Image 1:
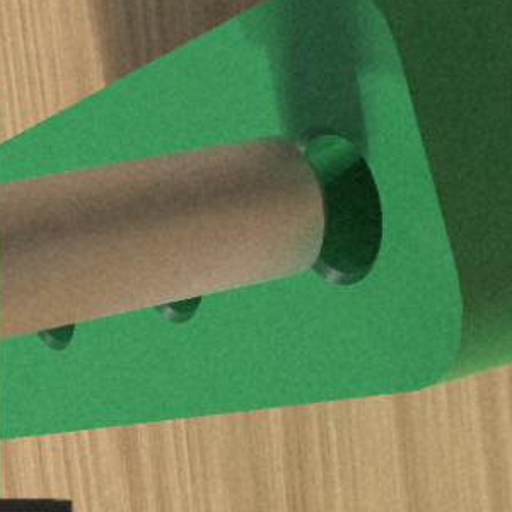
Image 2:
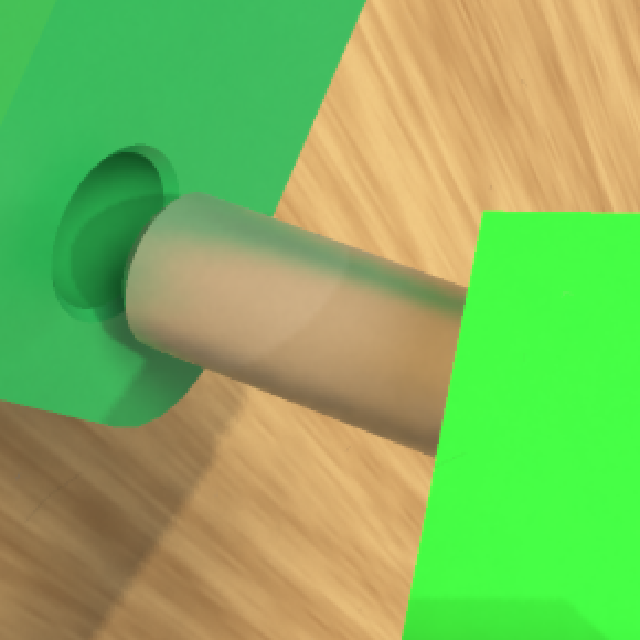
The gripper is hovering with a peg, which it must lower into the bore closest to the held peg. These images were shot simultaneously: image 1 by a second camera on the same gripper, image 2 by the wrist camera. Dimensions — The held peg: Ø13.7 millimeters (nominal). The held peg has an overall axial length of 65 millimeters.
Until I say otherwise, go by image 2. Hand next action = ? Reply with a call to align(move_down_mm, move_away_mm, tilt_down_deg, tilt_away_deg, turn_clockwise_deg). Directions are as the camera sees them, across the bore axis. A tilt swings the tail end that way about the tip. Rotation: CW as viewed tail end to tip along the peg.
align(-0.9, -1.1, 2, -1, 0)
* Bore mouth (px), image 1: (330, 206)
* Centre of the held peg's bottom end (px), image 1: (294, 202)
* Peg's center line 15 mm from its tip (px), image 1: (159, 229)
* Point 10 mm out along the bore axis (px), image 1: (245, 225)
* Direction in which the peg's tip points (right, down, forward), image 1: [0.91, -0.17, 0.38]
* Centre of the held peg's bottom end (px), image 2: (164, 264)
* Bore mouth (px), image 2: (118, 234)
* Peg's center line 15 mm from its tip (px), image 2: (316, 321)
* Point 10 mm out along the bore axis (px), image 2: (215, 274)
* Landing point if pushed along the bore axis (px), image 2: (120, 246)
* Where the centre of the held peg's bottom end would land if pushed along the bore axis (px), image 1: (332, 194)
